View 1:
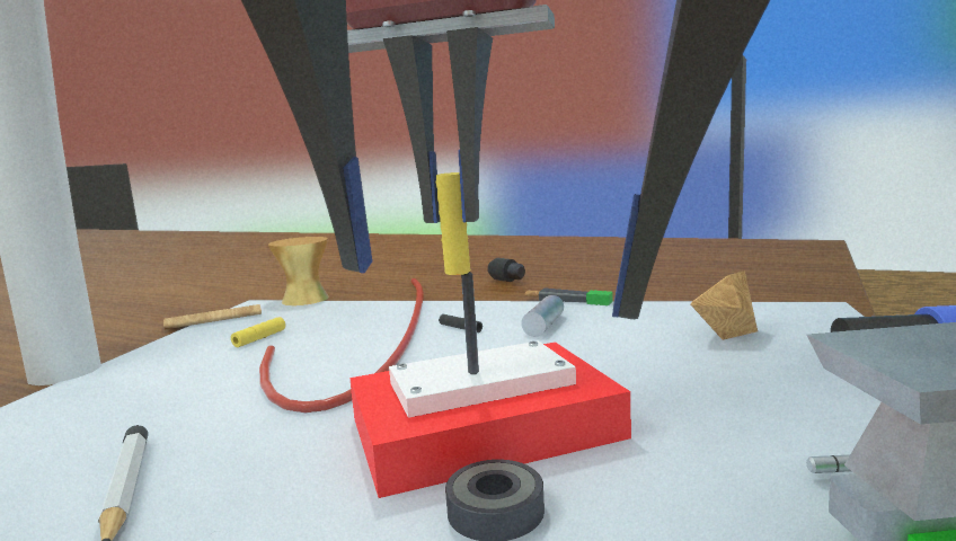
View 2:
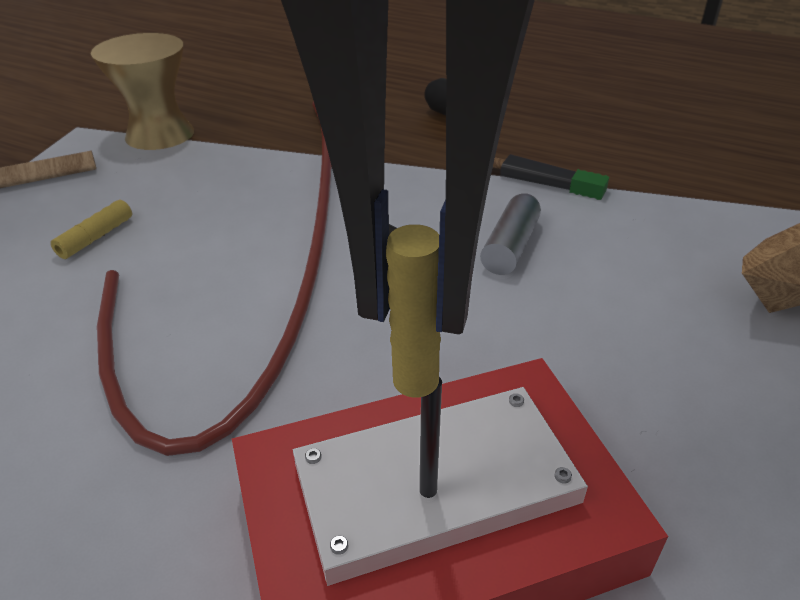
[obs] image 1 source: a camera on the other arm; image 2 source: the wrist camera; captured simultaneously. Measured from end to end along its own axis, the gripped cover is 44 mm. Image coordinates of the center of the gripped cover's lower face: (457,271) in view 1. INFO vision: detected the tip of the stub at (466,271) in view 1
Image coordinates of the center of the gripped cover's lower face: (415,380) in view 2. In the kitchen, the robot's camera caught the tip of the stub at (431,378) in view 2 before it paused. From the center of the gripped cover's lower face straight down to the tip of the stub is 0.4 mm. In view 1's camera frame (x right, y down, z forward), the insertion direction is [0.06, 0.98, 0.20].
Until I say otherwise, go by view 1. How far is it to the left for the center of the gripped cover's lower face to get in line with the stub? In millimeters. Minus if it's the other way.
-4
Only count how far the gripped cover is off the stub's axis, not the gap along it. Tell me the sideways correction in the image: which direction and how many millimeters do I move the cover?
Right, 4 mm
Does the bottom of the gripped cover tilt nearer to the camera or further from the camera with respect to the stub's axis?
Further
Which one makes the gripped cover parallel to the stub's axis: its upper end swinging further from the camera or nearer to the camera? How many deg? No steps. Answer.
Further, 2.7°
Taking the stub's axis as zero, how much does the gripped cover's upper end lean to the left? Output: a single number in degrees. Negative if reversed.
1.0
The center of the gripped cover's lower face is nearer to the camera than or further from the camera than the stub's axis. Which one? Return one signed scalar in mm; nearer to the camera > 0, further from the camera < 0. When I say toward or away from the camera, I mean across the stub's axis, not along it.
1
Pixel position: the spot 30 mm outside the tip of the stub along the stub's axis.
(462,206)
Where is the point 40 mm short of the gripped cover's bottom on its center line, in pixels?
(449,183)
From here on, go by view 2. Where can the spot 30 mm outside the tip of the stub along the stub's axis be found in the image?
(434,286)
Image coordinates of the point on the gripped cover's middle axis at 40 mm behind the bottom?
(414,256)
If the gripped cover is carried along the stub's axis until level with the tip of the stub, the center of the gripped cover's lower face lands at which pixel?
(415,381)
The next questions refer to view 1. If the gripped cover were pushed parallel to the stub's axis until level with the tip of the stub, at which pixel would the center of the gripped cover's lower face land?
(457,272)
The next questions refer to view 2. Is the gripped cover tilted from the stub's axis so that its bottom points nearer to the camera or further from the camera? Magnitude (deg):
Further, 2.7°
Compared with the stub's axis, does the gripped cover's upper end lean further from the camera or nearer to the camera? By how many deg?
Nearer, 2.7°
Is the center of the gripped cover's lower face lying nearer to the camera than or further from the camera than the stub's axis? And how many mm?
Nearer, 1 mm
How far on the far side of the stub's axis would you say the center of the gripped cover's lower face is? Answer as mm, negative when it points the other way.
-1
